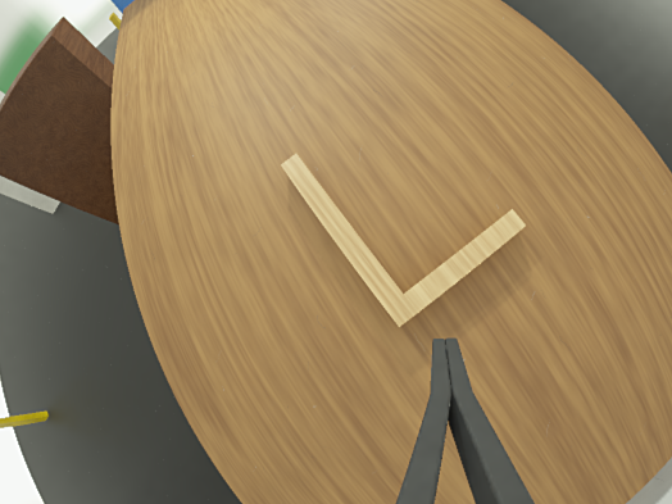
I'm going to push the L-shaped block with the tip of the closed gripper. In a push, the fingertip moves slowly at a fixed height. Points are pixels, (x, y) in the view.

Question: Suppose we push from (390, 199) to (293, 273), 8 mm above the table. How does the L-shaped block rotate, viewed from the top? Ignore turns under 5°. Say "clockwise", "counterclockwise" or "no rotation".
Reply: counterclockwise
